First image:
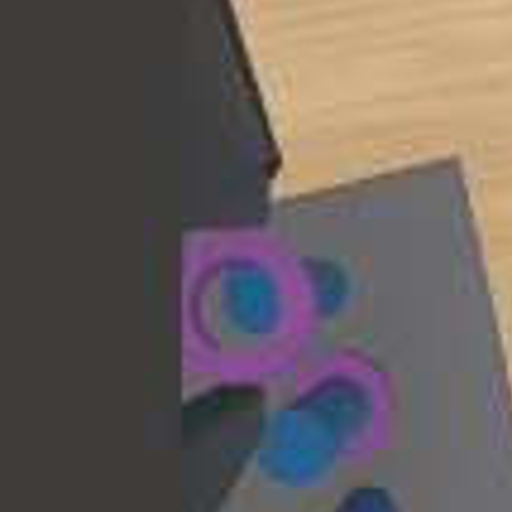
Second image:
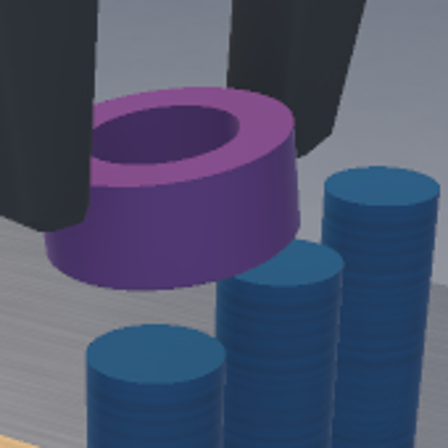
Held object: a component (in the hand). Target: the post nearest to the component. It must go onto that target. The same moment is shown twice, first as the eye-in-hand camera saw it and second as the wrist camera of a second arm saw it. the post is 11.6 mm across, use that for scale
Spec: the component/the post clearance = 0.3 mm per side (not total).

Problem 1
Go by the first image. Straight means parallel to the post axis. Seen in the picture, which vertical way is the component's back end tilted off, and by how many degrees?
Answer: Up, 6°

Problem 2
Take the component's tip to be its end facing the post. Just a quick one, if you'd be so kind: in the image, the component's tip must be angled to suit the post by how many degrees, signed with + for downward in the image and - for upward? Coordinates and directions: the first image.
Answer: -6°

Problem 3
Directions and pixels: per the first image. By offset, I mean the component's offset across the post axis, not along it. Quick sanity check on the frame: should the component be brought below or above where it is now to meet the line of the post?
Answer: Above

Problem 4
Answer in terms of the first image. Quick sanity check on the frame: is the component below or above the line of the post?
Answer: Below

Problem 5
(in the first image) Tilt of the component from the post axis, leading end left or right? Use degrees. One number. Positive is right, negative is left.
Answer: -3
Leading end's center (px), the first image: x=244, y=309
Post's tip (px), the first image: x=259, y=294
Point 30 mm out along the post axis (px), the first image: x=208, y=300
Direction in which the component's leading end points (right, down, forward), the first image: [0.18, 0.15, 0.97]
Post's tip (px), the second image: x=155, y=353
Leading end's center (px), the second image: x=172, y=236
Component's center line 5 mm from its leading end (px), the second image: x=165, y=177
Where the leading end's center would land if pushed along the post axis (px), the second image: x=170, y=347
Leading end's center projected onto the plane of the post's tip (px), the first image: x=258, y=306

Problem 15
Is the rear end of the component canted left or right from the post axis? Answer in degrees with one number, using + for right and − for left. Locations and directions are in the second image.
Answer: -7
